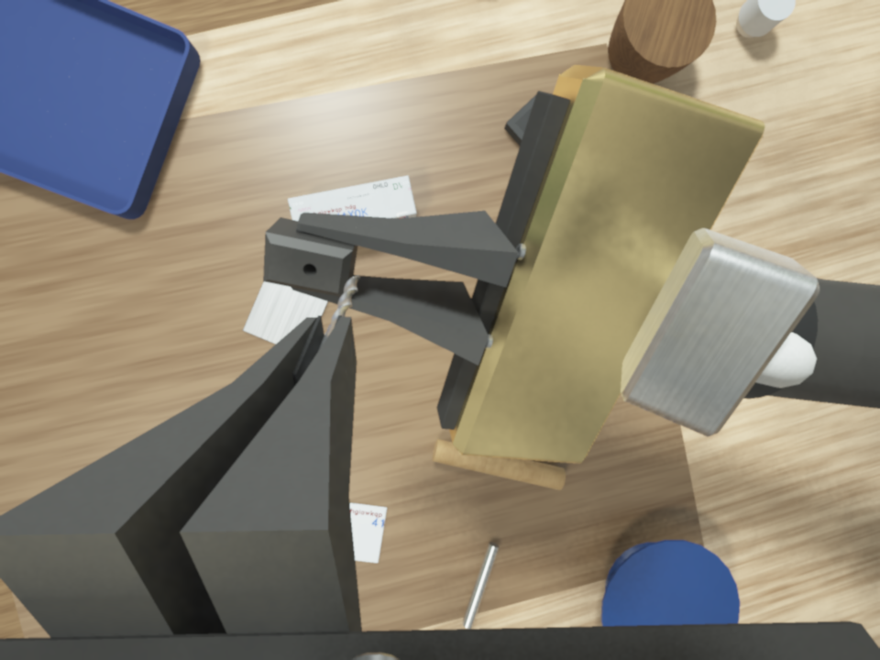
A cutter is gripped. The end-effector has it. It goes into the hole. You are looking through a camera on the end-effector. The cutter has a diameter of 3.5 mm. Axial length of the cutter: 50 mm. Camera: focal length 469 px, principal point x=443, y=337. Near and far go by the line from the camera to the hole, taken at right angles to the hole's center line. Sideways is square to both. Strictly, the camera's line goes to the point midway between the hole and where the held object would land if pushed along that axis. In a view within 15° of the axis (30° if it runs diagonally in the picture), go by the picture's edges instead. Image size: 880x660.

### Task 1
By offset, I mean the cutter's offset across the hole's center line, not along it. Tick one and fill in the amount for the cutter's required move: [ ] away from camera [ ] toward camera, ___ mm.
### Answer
Away from camera, 9.2 mm

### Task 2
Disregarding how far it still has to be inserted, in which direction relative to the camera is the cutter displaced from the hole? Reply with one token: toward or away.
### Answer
toward

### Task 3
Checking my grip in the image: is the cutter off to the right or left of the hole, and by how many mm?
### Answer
Right, 12.0 mm
